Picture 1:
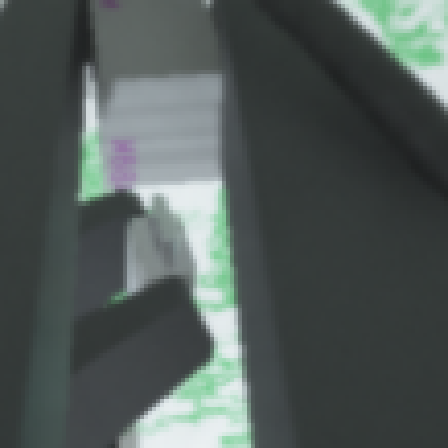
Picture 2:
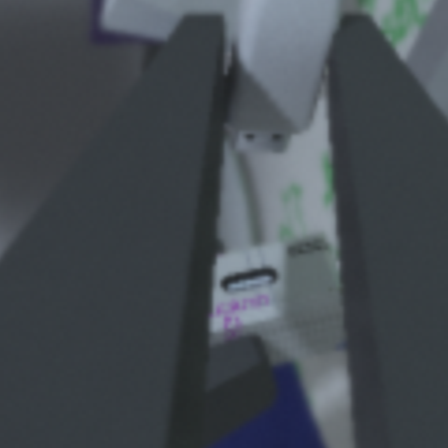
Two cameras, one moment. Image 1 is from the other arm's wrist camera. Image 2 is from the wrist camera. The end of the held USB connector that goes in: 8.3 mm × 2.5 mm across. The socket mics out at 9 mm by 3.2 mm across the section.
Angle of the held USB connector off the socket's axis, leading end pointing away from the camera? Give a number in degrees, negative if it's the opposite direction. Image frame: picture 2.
-2

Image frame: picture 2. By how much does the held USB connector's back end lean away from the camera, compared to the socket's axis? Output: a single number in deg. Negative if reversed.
+2

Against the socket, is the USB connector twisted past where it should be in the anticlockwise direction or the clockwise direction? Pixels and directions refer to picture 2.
clockwise

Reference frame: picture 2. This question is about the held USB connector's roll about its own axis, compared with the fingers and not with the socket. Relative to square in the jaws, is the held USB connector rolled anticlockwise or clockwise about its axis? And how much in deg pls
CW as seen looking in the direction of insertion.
6° anticlockwise

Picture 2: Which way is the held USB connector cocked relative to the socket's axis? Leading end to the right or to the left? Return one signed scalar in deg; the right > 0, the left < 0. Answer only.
-10

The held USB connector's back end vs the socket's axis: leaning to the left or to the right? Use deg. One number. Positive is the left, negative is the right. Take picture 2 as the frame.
-10

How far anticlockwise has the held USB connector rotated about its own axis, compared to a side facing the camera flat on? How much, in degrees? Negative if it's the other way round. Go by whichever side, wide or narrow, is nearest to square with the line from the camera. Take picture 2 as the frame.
+15

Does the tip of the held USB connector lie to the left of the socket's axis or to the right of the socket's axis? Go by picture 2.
Right

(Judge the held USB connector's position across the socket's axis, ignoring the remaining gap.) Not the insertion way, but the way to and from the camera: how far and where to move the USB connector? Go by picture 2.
3.9 mm closer to the camera

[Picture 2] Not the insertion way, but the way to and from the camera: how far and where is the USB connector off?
3.9 mm too far from the camera
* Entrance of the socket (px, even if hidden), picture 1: (141, 74)
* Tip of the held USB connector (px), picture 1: (164, 216)
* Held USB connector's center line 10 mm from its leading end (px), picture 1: (161, 256)
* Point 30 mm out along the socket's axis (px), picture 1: (142, 246)
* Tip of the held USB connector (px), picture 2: (258, 145)
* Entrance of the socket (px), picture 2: (249, 279)
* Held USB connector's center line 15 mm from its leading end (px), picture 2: (275, 68)
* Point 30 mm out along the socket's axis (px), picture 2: (243, 156)
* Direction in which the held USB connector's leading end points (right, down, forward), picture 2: [-0.13, 0.75, 0.65]
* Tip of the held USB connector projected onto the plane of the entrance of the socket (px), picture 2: (261, 257)
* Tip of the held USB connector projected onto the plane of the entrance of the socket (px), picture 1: (164, 58)

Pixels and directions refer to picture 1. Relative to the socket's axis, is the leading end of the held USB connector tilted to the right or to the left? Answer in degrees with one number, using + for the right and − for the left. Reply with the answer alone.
+2
